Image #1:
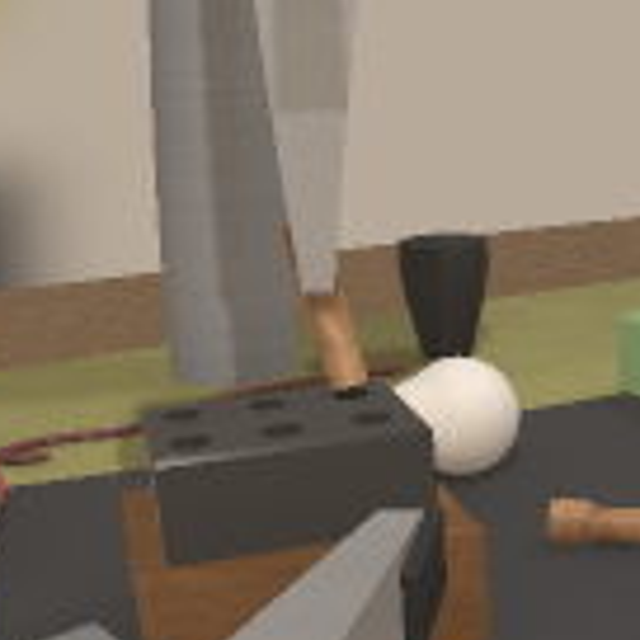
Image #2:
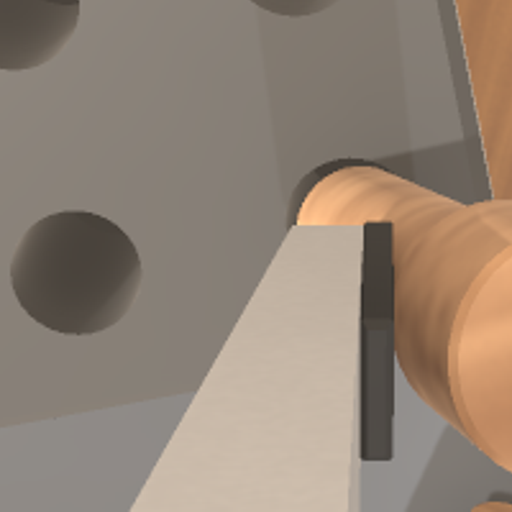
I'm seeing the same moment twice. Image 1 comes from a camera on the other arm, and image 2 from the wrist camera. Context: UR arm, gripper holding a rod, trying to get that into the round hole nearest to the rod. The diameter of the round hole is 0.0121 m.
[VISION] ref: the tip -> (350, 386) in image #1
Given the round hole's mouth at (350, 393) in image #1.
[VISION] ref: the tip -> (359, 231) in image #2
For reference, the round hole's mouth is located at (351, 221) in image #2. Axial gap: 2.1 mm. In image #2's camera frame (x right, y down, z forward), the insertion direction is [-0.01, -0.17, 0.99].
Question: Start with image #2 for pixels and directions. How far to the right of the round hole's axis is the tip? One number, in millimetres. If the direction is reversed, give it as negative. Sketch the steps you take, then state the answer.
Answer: Tip at (359, 231), round hole at (351, 221)
Gap along the axis ≈ 2.1 mm
Pushed straight in, it lands at (359, 222)
Its miss has a component of 8.4 px to the right
Scale that way ≈ 10.87 px/mm
Offset = 8.4 / 10.87 = 0.8 mm
Answer: 0.8
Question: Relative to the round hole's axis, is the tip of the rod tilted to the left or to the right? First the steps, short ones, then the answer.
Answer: Tip at (359, 231)
30 mm back along its center line: (460, 290)
If it were straight, that would be at (351, 380)
The difference has a component of 103.8 px to the right
At about 13.61 px/mm, that's 103.8 / 13.61 = 7.6 mm
Its back end leans asin(7.6 / 30) = 15° that way, so its tip points to the left
Answer: Left
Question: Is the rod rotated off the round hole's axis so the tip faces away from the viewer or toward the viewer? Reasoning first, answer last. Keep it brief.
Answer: Tip at (359, 231)
30 mm back along its center line: (460, 290)
If it were straight, that would be at (351, 380)
The difference has a component of 85.1 px toward the viewer
At about 12.83 px/mm, that's 85.1 / 12.83 = 6.6 mm
Its back end leans asin(6.6 / 30) = 13° that way, so its tip points away from the viewer
Answer: Away
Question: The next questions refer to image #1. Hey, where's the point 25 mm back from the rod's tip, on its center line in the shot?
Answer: (327, 307)
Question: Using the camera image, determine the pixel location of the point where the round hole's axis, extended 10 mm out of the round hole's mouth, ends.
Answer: (348, 362)
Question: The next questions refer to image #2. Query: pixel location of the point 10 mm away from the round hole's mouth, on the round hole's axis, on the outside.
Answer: (348, 262)
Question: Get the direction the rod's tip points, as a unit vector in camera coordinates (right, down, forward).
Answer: [-0.28, 0.05, 0.96]
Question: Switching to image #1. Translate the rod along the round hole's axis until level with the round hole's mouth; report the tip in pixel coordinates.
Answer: (350, 393)
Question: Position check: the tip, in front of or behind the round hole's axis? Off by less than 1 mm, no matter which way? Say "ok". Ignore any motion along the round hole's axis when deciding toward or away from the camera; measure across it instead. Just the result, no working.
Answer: ok
